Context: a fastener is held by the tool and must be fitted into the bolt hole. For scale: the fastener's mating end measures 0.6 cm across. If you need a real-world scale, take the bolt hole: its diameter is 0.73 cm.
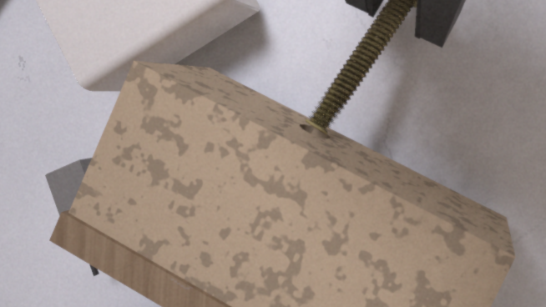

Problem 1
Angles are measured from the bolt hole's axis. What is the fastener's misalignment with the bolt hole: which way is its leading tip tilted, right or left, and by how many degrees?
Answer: Left, 10 degrees
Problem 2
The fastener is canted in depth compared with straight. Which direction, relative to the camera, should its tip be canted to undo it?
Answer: Away from the camera
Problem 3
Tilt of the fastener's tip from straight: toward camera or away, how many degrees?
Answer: Toward, 13°
